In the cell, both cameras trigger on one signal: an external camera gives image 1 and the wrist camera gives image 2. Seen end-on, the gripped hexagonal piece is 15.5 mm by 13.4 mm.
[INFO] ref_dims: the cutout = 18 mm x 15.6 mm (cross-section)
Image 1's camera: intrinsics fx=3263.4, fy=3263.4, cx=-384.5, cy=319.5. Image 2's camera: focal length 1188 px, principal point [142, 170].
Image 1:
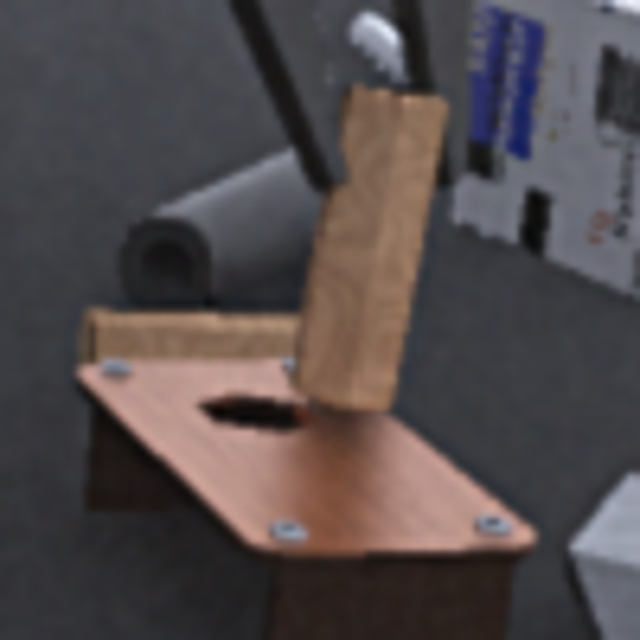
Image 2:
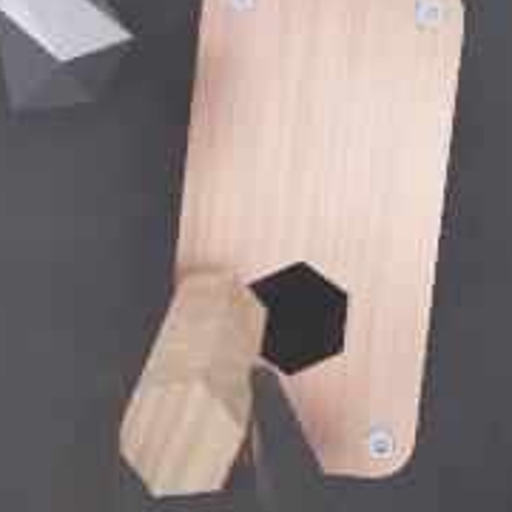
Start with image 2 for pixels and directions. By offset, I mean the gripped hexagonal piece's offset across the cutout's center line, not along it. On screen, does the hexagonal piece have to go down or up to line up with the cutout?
Down
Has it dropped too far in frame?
No
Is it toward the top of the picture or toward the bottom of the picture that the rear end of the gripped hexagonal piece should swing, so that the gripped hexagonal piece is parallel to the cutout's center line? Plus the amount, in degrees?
8.0 degrees up
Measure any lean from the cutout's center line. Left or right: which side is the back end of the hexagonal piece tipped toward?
Left
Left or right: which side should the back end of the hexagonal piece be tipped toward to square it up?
Right
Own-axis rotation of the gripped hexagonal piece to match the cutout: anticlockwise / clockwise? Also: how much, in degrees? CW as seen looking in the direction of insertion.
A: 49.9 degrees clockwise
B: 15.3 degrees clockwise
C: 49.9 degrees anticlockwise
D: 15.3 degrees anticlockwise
D
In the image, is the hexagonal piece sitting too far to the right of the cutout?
No
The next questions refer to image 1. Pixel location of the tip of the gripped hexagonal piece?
[337, 400]
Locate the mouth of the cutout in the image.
[257, 412]
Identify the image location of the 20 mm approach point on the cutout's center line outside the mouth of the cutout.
[271, 277]
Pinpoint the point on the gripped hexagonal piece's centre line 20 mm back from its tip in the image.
[363, 261]
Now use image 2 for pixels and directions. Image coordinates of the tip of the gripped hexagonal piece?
[216, 315]
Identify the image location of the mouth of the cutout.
[295, 318]
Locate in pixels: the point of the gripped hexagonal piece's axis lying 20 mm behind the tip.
[201, 363]
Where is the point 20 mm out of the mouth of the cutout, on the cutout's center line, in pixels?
[314, 347]
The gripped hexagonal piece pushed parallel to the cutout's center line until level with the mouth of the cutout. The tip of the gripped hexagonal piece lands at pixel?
[215, 313]
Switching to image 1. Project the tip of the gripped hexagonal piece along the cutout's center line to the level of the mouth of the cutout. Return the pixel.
[336, 410]
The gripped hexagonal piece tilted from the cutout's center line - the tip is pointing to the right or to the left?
left
